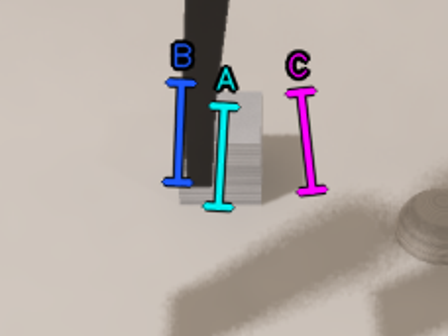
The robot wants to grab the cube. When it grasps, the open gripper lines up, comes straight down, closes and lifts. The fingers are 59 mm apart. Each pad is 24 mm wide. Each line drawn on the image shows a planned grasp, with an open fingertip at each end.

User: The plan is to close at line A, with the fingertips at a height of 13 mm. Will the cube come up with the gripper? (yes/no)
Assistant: yes
